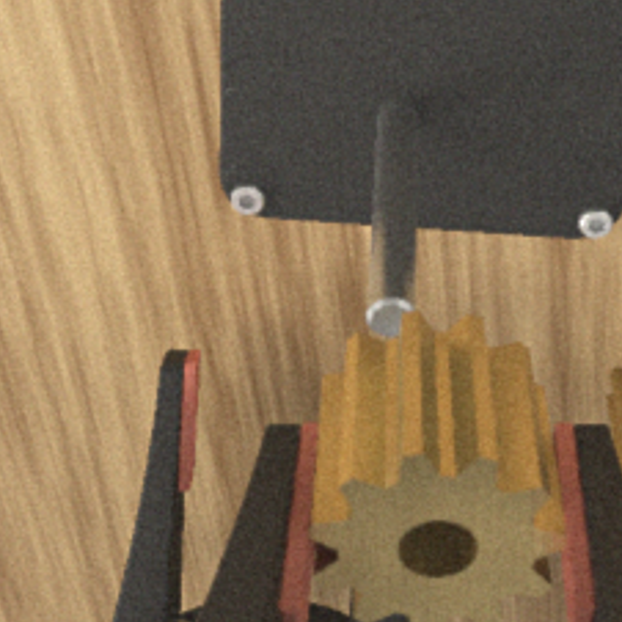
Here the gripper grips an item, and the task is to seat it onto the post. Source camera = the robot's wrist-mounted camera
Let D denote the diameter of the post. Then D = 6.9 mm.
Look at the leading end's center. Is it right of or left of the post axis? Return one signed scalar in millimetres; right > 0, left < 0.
+5.4

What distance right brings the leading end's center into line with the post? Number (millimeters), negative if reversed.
-5.4
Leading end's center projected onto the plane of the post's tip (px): [431, 325]
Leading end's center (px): [432, 398]
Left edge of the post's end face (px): [370, 320]

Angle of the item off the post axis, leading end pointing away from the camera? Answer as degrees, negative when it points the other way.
+2
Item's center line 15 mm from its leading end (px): [435, 490]
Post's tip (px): [391, 320]
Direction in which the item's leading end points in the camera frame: [-0.03, -0.44, 0.90]

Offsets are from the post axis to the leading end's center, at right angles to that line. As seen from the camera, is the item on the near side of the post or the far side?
far

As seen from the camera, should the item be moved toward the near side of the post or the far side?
near
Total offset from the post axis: 5.5 mm
